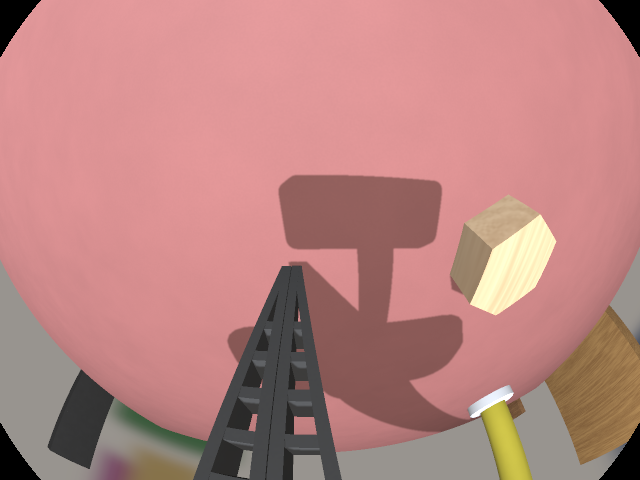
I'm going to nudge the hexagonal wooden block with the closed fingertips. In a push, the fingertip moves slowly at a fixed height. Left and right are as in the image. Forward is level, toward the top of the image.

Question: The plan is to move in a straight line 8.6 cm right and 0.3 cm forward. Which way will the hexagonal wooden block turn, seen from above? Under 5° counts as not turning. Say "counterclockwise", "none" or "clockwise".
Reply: none
